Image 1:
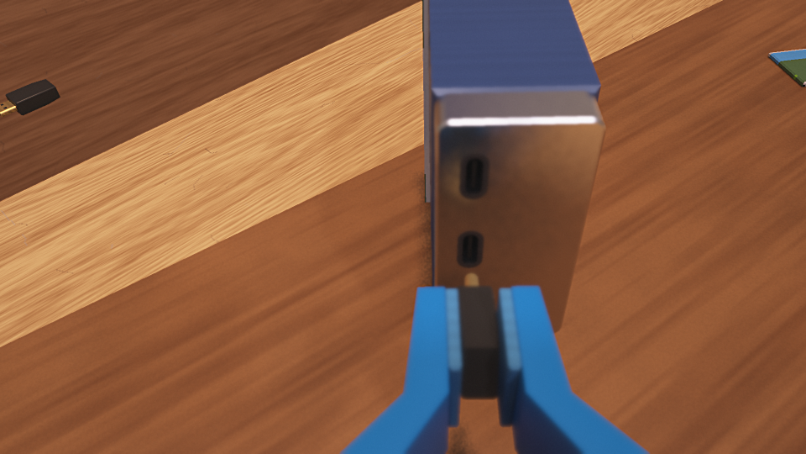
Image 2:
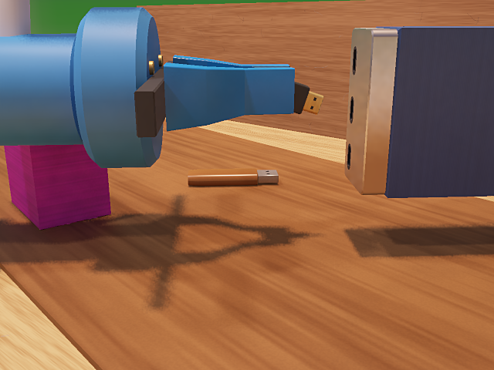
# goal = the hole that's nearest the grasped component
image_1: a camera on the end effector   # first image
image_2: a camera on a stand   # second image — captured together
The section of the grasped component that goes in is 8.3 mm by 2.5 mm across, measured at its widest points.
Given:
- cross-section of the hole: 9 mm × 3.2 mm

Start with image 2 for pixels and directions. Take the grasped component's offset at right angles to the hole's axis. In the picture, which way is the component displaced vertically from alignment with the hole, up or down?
Up
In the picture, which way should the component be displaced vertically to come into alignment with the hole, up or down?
Down
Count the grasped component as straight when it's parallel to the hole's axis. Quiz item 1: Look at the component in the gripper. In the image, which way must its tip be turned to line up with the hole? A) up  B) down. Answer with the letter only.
A
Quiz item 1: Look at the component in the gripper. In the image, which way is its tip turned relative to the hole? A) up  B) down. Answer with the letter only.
B
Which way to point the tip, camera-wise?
Toward the camera.
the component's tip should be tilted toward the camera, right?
yes
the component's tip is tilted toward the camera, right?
no
